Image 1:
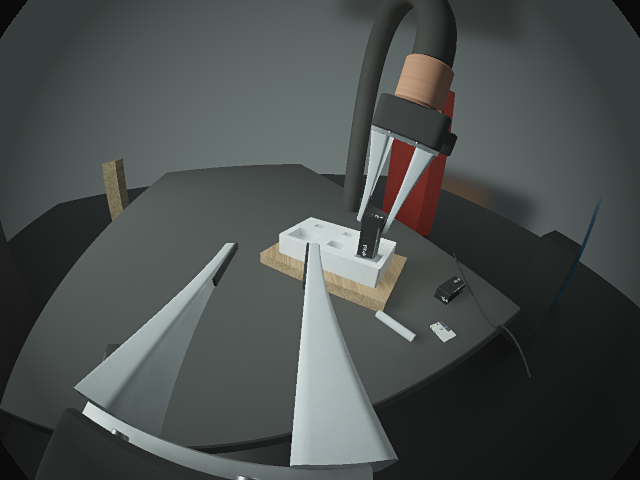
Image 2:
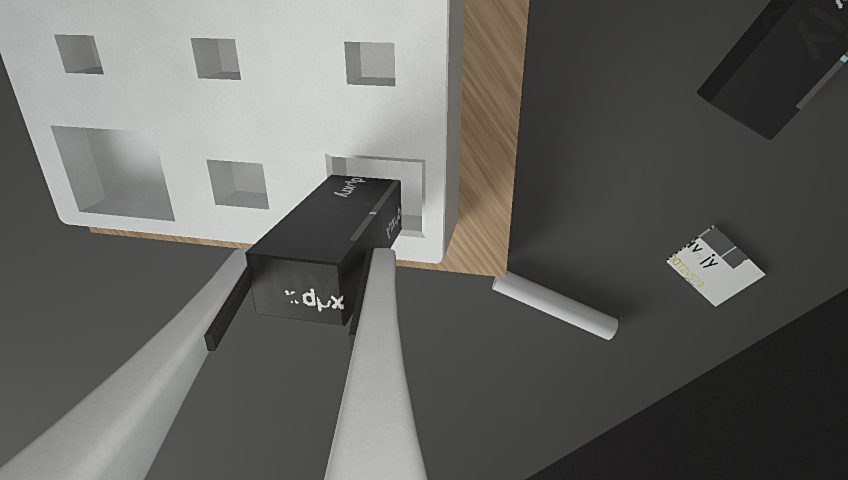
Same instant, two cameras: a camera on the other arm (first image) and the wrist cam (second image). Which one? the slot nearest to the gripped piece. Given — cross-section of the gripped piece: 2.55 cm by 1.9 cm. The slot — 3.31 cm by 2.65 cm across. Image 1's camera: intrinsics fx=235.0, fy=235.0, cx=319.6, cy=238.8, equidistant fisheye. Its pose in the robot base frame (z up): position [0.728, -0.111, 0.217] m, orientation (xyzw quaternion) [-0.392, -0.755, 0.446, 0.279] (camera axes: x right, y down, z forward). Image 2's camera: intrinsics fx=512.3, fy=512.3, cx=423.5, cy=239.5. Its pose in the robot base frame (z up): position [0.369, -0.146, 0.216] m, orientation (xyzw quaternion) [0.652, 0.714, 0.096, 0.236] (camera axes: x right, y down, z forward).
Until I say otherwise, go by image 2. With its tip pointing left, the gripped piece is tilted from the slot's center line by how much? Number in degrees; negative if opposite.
0
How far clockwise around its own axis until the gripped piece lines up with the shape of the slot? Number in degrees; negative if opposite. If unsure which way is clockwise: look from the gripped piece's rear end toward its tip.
0
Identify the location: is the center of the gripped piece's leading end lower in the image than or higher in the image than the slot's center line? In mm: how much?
lower, 2 mm
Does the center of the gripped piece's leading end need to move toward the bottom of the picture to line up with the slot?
no
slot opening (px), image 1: (369, 255)
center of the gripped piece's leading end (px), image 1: (367, 254)
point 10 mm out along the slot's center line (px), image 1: (370, 249)
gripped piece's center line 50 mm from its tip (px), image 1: (373, 222)
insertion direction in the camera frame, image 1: [-0.07, 0.89, 0.45]
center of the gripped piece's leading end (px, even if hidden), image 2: (367, 201)
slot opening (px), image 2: (376, 196)
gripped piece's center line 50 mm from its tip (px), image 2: (311, 270)
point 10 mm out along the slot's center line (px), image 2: (367, 207)
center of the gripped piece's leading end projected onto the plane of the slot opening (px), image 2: (368, 199)
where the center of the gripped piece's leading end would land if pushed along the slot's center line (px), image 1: (366, 255)
